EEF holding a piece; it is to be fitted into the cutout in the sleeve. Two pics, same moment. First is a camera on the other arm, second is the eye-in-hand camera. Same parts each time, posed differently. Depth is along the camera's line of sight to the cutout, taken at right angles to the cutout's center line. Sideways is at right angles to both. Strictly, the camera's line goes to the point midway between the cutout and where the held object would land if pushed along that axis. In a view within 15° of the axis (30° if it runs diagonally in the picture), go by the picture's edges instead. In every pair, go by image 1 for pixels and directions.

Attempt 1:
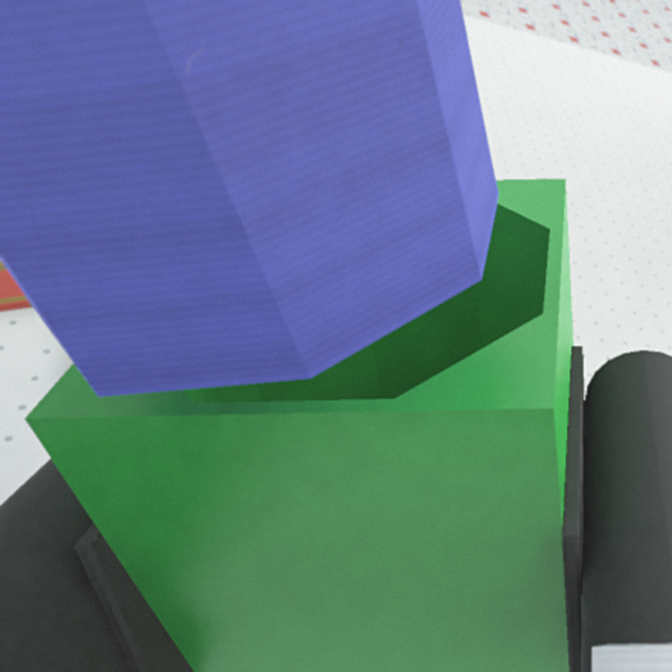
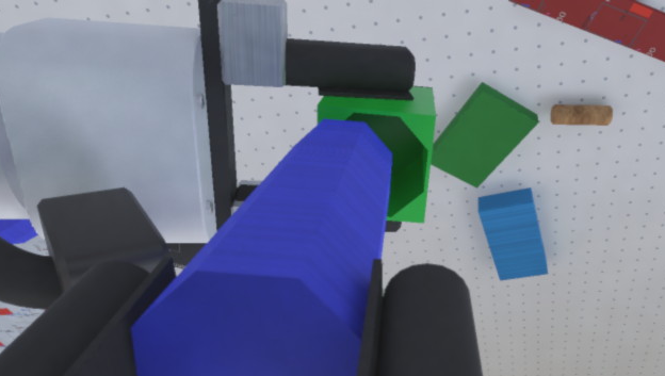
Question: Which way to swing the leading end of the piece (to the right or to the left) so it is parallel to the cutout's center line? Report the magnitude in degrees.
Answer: 4° left

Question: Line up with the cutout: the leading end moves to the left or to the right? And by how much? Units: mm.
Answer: 4 mm right

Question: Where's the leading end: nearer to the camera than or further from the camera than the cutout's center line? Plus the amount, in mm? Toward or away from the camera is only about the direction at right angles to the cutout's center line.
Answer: 8 mm nearer

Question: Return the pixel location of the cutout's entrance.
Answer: (355, 271)

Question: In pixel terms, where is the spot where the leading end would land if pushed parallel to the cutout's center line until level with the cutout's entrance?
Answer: (313, 333)

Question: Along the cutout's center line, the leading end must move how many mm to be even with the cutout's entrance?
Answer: 7 mm

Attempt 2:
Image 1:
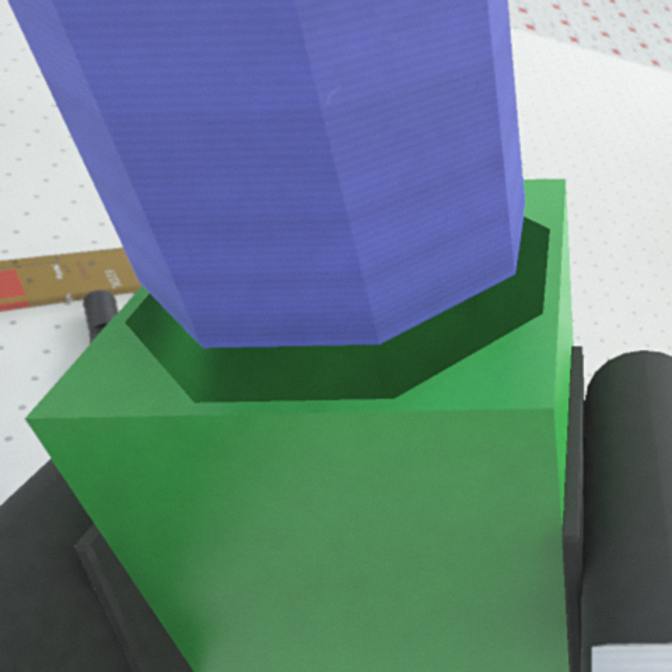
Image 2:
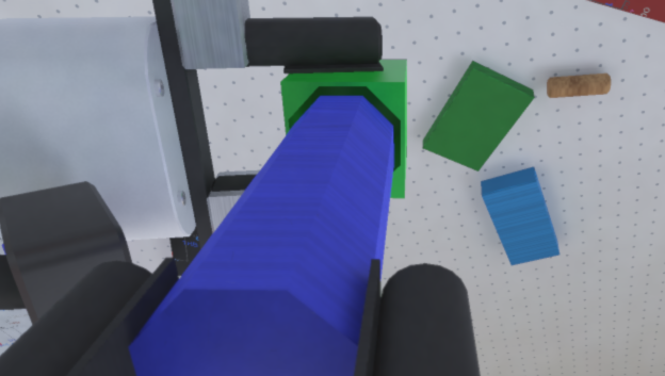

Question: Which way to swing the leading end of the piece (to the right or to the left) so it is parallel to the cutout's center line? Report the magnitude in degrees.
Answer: 0°

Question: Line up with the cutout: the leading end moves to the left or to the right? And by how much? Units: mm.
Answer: 0 mm

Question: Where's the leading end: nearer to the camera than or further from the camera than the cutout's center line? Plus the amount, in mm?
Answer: 0 mm

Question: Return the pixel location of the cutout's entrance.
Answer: (355, 271)

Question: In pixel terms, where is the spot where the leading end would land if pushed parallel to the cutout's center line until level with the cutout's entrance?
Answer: (355, 271)

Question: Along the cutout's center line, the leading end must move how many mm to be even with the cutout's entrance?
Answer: 3 mm

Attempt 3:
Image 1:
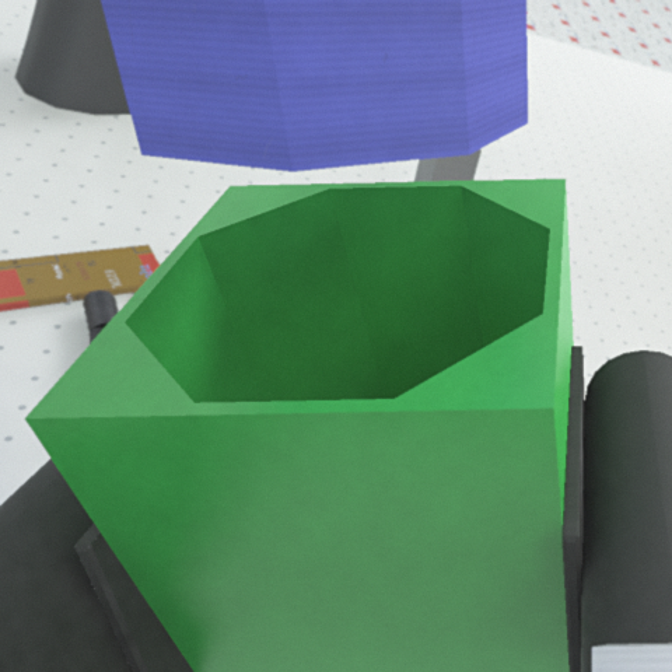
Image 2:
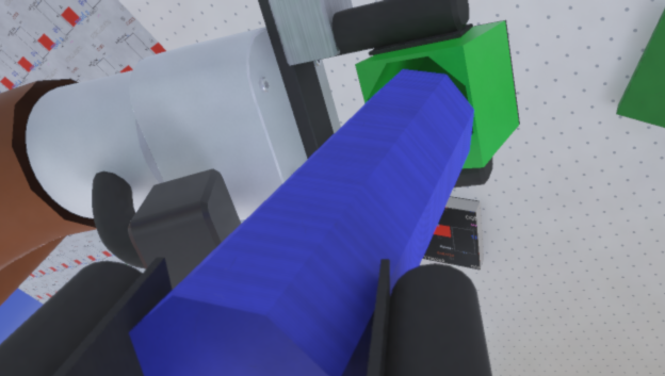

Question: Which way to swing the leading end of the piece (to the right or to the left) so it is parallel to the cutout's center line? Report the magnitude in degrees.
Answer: 6° right

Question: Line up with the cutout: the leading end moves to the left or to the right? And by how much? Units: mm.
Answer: 2 mm left

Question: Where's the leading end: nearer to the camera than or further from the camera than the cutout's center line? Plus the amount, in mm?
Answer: 6 mm further

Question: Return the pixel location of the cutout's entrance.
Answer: (355, 271)

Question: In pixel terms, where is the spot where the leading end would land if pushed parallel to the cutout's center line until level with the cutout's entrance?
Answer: (367, 238)

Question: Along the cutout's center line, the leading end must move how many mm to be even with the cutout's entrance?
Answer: 11 mm
